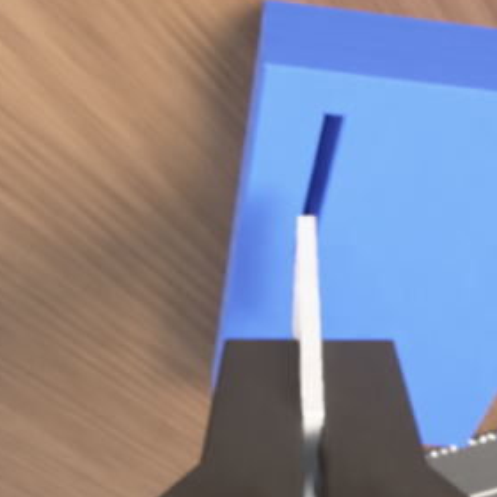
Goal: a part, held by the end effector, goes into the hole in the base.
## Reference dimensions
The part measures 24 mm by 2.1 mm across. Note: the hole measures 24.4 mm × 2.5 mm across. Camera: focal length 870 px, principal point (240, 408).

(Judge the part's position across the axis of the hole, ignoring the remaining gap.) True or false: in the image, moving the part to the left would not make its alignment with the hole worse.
False

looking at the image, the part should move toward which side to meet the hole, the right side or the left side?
the right side

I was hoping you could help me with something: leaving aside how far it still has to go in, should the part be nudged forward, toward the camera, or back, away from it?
forward

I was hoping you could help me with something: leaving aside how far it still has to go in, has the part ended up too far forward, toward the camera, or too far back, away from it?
back

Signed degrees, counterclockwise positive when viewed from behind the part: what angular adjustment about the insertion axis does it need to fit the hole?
-7
